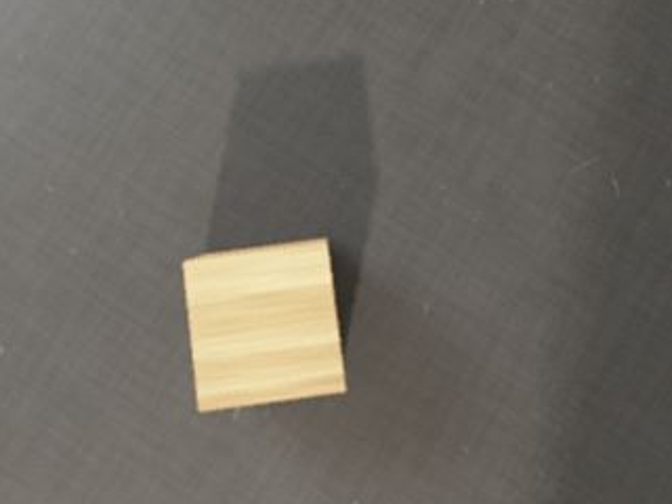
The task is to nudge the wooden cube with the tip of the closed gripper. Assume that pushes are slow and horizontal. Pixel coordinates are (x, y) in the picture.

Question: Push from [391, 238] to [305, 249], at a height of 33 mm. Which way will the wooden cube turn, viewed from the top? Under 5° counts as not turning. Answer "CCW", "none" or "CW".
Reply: CCW
